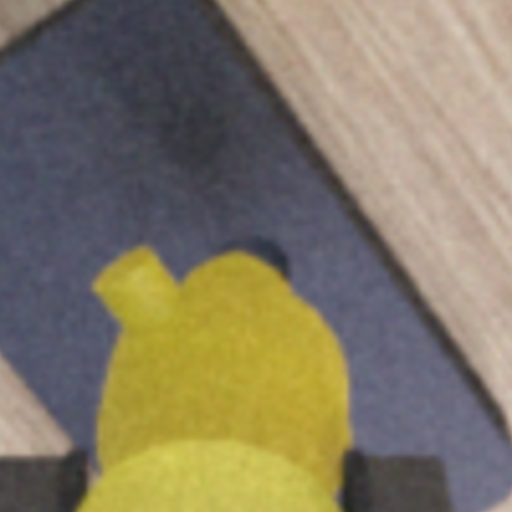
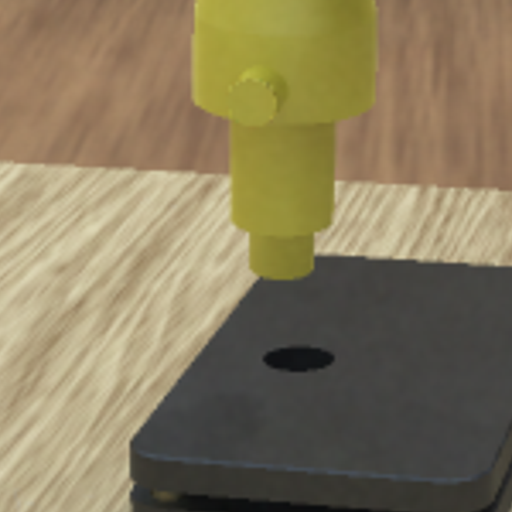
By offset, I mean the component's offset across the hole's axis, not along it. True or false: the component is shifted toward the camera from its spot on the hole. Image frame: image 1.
True
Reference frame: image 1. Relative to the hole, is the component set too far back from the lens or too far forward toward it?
Too far forward toward the lens, 4.7 mm.
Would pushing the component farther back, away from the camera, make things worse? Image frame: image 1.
No
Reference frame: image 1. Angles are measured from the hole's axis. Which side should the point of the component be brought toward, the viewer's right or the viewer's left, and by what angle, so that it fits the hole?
The viewer's left, 2°
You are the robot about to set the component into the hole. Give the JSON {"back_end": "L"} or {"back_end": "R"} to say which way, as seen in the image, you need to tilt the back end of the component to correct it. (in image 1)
{"back_end": "R"}
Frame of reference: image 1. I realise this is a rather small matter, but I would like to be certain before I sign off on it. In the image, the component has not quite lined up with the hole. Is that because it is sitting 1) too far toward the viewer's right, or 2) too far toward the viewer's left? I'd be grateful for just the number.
2
